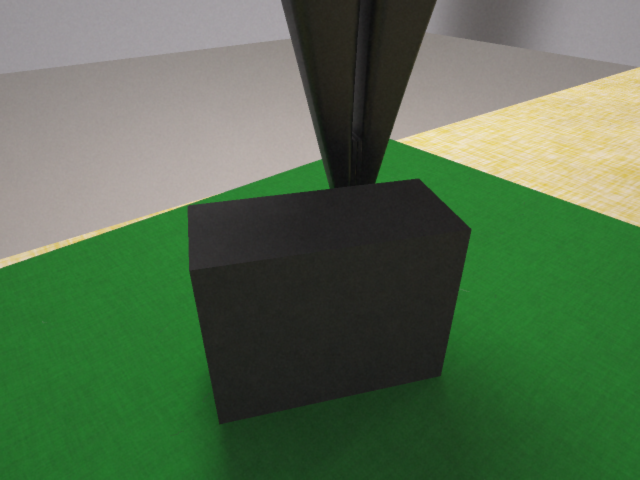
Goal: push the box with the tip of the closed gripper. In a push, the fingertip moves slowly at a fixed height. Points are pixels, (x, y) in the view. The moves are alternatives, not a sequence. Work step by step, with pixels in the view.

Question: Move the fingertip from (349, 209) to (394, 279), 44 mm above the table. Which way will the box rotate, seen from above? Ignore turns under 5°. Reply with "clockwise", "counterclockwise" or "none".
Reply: Center of mass: (322, 296)
Looking along the push, its line passes 23 mm left of the center of mass.
Pushing on the left turns it clockwise.
Answer: clockwise

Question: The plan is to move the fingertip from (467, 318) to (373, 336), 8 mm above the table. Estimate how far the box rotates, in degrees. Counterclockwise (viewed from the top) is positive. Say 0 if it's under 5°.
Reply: Center of mass: (322, 296)
The line of the push goes through the center of mass.
That leaves almost no lever to turn it.
Answer: 0

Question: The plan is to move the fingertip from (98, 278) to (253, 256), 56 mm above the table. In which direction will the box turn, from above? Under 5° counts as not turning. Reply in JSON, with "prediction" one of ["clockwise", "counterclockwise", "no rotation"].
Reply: Center of mass: (322, 296)
The line of the push goes through the center of mass.
That leaves almost no lever to turn it.
Answer: {"prediction": "no rotation"}

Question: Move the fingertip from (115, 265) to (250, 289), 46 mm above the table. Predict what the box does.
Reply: Center of mass: (322, 296)
Looking along the push, its line passes 17 mm right of the center of mass.
Pushing on the right turns it counterclockwise.
Answer: It slides, and turns counterclockwise by about 5° (seen from above).

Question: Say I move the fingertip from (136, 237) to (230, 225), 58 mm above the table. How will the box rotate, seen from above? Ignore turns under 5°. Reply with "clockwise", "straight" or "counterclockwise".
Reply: Center of mass: (322, 296)
Looking along the push, its line passes 17 mm left of the center of mass.
Pushing on the left turns it clockwise.
Answer: clockwise

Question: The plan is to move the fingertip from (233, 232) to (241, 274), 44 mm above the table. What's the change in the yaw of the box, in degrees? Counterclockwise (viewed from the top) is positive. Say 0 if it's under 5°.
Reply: Center of mass: (322, 296)
Looking along the push, its line passes 28 mm right of the center of mass.
Pushing on the right turns it counterclockwise.
Answer: 21

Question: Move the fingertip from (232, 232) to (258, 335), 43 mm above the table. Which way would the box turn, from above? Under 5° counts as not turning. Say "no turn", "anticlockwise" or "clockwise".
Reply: Center of mass: (322, 296)
Looking along the push, its line passes 27 mm right of the center of mass.
Pushing on the right turns it counterclockwise.
Answer: anticlockwise

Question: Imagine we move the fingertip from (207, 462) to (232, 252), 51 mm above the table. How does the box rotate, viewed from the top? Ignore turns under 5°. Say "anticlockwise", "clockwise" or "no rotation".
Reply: Center of mass: (322, 296)
Looking along the push, its line passes 31 mm left of the center of mass.
Pushing on the left turns it clockwise.
Answer: clockwise
